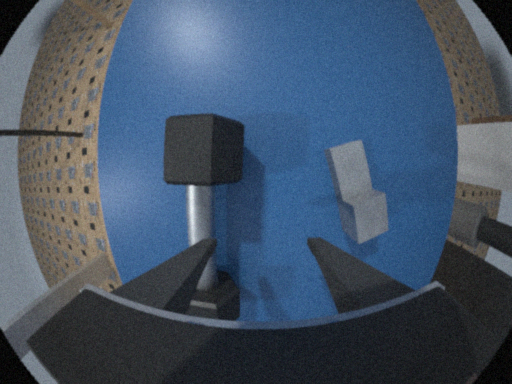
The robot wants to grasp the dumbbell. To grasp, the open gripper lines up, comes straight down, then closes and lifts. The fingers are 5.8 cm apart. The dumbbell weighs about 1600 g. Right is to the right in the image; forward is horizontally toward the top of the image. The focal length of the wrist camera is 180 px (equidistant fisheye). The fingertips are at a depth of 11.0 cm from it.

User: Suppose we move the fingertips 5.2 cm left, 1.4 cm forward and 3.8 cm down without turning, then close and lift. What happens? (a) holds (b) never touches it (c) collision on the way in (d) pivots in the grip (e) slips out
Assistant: d

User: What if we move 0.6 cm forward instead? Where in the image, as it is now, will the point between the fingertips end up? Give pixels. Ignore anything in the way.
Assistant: (262, 233)

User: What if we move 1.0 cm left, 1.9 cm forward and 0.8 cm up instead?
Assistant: (244, 217)
